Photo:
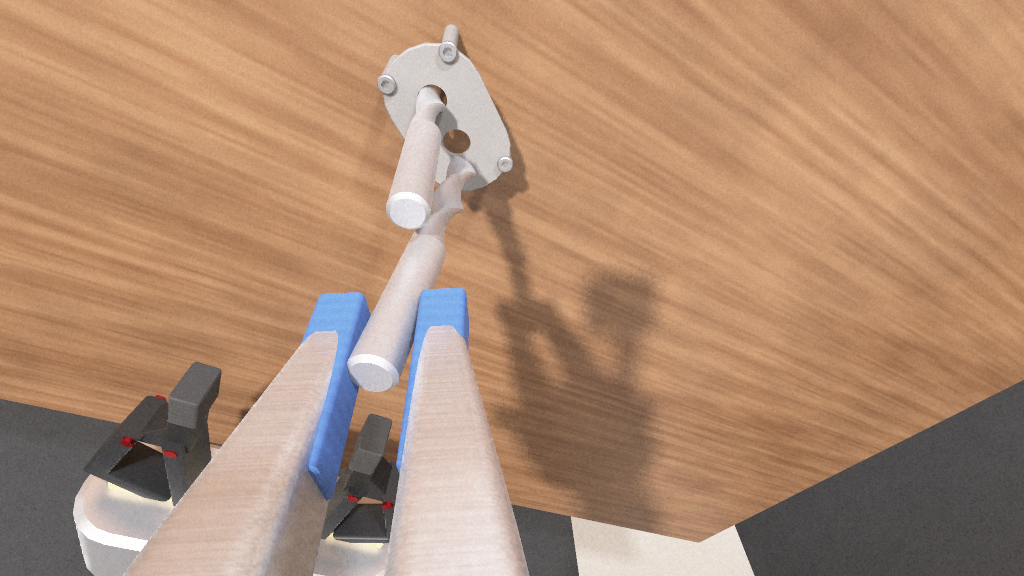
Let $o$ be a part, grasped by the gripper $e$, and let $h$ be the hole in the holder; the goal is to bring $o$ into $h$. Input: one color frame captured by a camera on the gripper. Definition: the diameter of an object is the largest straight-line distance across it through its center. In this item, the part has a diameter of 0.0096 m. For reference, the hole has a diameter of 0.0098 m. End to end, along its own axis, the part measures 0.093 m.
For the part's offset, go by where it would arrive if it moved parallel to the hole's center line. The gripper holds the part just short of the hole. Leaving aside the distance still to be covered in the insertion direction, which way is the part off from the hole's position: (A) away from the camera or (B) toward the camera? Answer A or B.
A

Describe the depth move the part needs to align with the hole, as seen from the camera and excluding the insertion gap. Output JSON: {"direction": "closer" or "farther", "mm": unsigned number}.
{"direction": "closer", "mm": 1.7}

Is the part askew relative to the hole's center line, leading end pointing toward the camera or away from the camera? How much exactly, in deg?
Away, 3°

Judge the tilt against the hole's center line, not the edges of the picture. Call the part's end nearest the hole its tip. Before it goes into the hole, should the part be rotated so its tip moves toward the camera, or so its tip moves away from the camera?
It should be rotated so its tip moves toward the camera.

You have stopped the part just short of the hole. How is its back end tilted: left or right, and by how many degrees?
Left, 9°

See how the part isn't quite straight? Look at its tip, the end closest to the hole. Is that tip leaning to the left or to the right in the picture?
Right

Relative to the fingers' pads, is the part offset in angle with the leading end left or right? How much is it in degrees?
Right, 8°

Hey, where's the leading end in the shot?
[464, 166]

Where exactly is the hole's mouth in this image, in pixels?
[456, 142]

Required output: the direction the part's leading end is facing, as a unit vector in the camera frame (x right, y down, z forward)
[0.10, -0.61, 0.79]

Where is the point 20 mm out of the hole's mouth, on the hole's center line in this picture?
[454, 169]

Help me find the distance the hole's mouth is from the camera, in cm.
17.2 cm

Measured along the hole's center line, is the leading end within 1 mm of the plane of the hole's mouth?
No

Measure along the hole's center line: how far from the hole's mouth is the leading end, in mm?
13.8 mm

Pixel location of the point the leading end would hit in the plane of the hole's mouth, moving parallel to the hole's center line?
[465, 148]
